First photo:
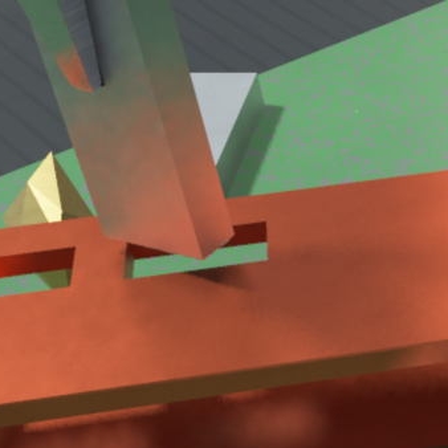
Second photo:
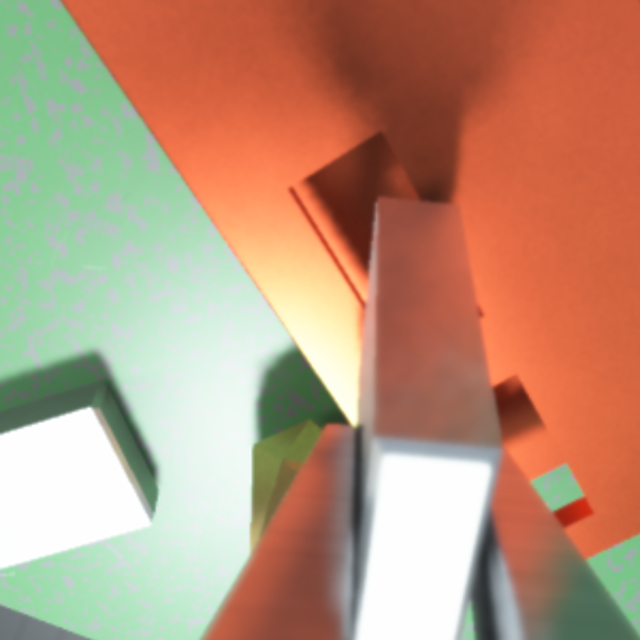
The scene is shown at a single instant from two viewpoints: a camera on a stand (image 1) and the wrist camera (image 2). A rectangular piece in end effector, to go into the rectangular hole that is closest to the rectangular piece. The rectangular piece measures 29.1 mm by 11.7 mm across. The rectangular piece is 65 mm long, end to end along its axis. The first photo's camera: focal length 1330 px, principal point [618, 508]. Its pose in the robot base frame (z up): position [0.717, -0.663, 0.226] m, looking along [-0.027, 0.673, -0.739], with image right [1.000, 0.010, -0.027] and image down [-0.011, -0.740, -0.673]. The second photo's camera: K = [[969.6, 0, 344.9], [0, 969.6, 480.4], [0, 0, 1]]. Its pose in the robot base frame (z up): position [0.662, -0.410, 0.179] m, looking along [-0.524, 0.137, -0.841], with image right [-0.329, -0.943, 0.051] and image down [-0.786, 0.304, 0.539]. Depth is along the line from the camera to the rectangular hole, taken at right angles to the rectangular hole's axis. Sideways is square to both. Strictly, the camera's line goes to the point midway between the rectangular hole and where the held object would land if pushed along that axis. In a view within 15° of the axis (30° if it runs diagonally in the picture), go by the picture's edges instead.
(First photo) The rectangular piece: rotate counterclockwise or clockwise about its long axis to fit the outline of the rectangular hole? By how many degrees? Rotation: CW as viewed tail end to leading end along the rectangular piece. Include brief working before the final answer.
Across its leading end, its midline runs from [157, 249] to [183, 230]
Matched to the rectangular hole, that would run from [169, 250] to [171, 230]
So it's rolled about 36° clockwise
=> 36° counterclockwise
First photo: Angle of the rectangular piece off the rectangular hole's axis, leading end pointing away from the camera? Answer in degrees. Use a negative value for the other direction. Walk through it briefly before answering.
If it were straight, the rectangular piece would be seen about 56° from end-on
It's seen about 62° from end-on
Its tail end leans 62 - 56 = 6° away from the camera, so its leading end points toward the camera
=> -6
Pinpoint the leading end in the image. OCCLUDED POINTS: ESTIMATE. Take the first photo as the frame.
[170, 240]
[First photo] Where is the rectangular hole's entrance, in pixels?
[196, 249]
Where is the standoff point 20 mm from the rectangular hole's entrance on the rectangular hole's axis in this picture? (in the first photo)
[173, 177]
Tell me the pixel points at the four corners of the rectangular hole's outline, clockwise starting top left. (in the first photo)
[126, 239], [266, 221], [267, 259], [123, 279]
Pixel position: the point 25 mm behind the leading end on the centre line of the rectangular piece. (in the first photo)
[139, 141]
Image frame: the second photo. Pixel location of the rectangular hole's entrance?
[390, 254]
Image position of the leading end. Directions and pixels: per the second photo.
[405, 291]
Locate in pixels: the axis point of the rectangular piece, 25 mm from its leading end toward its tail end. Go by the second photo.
[409, 373]
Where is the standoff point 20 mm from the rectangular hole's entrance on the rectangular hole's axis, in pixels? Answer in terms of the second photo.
[403, 306]
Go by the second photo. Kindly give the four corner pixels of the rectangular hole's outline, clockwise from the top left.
[287, 188], [381, 130], [484, 315], [397, 364]
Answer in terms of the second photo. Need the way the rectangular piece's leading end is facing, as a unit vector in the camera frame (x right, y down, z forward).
[0.03, -0.58, 0.81]
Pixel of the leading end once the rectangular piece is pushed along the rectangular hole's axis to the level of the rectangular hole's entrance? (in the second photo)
[403, 283]
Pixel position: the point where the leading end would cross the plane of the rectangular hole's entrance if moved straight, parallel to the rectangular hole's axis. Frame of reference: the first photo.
[174, 251]
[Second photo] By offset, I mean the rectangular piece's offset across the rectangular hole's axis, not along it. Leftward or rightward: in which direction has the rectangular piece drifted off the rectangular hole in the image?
Rightward
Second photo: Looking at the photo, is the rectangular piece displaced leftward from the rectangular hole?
No
